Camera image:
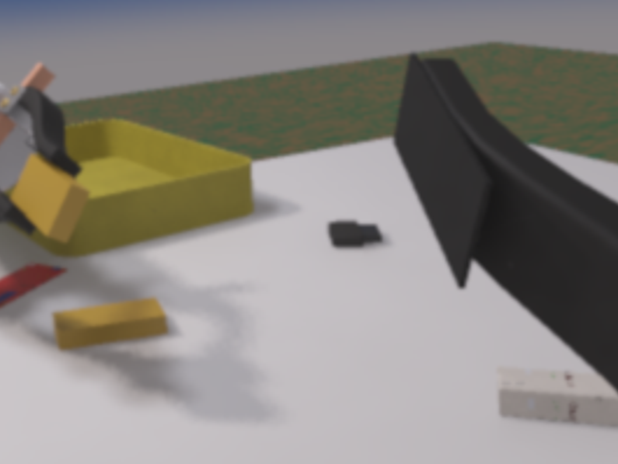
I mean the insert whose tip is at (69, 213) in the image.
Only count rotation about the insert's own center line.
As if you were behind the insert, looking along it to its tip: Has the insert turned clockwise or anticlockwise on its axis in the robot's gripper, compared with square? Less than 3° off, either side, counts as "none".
Clockwise
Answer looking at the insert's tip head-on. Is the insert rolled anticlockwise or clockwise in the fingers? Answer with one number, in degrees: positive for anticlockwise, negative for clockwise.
15
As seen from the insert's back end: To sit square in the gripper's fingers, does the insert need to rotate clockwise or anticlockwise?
Anticlockwise
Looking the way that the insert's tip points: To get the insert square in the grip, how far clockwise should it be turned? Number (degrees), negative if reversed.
-15
